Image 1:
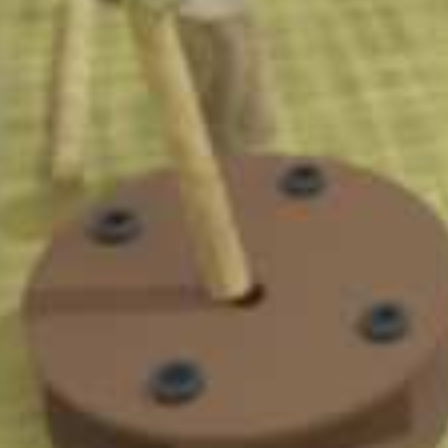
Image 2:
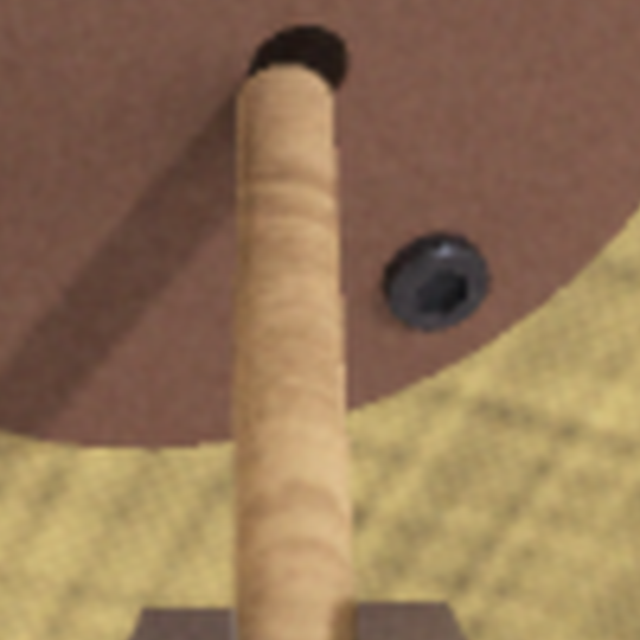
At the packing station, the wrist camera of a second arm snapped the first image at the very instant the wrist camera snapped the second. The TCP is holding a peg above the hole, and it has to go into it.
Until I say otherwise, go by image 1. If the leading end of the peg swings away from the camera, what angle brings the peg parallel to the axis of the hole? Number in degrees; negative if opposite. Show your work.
If it were straight, the peg would be seen about 50° from end-on
It's seen about 62° from end-on
Its back end leans 62 - 50 = 12° further from the camera, so its leading end points nearer to the camera
Answer: 12

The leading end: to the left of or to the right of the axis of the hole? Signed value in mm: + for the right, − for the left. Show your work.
Leading end at [231, 292], hole at [245, 294]
Gap along the axis ≈ 0.7 mm
Pushed straight in, it lands at [232, 295]
Its miss has a component of 13.1 px to the left
Scale that way ≈ 7.48 px/mm
Offset = 13.1 / 7.48 = 1.8 mm
Answer: -1.8

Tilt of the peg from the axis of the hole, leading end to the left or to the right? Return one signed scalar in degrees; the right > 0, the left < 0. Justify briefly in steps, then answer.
Leading end at [231, 292]
30 mm back along its center line: [171, 92]
If it were straight, that would be at [208, 109]
The difference has a component of 35.1 px to the left
At about 8.2 px/mm, that's 35.1 / 8.2 = 4.3 mm
Its back end leans asin(4.3 / 30) = 8° that way, so its leading end points to the right
Answer: 8
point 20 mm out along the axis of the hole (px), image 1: [230, 177]
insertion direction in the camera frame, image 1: [-0.04, 0.81, 0.59]
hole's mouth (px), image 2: [298, 69]
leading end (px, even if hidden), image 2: [284, 99]
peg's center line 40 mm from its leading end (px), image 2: [294, 609]
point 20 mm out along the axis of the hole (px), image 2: [405, 274]
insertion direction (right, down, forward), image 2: [-0.32, -0.75, 0.57]
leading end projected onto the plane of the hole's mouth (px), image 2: [281, 93]

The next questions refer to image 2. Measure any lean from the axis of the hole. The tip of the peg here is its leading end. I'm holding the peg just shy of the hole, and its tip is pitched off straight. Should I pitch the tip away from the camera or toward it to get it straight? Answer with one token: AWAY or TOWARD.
TOWARD

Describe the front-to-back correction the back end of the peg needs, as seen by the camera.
Leaning away from the camera
